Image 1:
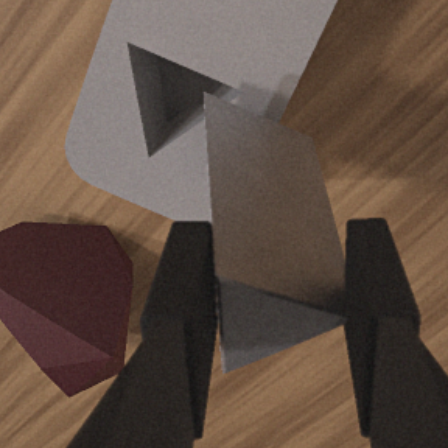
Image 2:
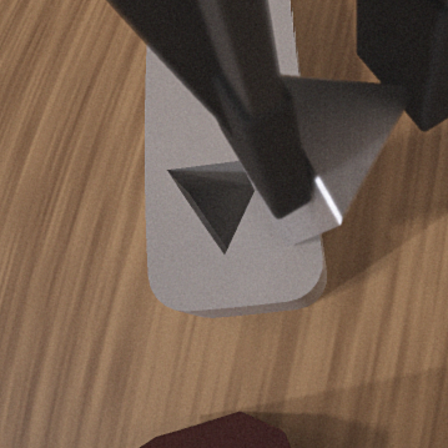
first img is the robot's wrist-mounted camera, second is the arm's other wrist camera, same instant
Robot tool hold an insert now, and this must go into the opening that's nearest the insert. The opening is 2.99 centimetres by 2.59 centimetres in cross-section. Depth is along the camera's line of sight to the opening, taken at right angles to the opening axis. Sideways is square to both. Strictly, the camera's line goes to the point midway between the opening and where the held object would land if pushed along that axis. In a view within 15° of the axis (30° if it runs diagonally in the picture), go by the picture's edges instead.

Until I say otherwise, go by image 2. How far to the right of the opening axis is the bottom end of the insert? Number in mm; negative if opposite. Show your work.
Tip at (286, 184), opening at (219, 193)
Gap along the axis ≈ 4.0 mm
Pushed straight in, it lands at (288, 188)
Its miss has a component of 61.8 px to the right
Scale that way ≈ 3.7 px/mm
Offset = 61.8 / 3.7 = 16.7 mm
Answer: +16.7
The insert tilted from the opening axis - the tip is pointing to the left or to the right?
left
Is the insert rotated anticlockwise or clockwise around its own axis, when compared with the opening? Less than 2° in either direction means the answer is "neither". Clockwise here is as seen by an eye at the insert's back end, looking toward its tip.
clockwise
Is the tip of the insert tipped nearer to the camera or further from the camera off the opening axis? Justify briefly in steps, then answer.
Tip at (286, 184)
50 mm back along its center line: (333, 132)
If it were straight, that would be at (256, 99)
The difference has a component of 61.3 px nearer to the camera
At about 5.23 px/mm, that's 61.3 / 5.23 = 11.7 mm
Its back end leans asin(11.7 / 50) = 14° that way, so its tip points further from the camera
Answer: further
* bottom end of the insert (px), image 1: (241, 140)
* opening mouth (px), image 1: (172, 98)
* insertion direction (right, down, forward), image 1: [0.07, -0.38, 0.92]
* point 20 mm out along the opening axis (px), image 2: (201, 169)
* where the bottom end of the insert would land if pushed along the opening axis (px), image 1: (243, 133)
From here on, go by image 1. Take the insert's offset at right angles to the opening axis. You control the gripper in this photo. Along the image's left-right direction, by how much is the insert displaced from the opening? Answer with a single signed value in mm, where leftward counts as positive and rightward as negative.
-18.7 mm
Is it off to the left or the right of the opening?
right
